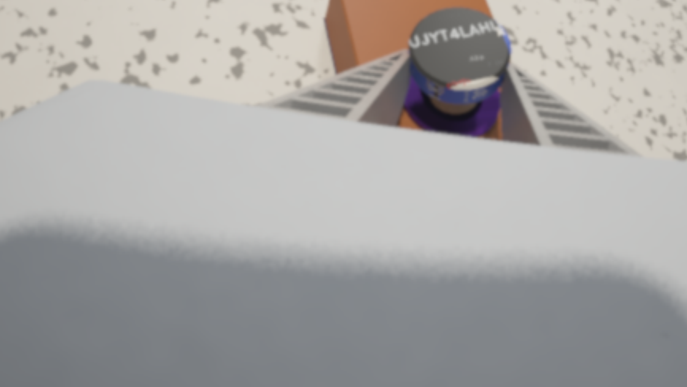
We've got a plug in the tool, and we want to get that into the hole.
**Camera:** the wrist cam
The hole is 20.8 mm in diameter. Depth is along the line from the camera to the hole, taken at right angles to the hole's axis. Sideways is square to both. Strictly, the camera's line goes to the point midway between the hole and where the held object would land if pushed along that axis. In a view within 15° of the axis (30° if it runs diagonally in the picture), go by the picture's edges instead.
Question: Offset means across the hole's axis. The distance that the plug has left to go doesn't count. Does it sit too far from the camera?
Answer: No.

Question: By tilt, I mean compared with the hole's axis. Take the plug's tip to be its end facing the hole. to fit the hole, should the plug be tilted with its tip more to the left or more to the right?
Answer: left
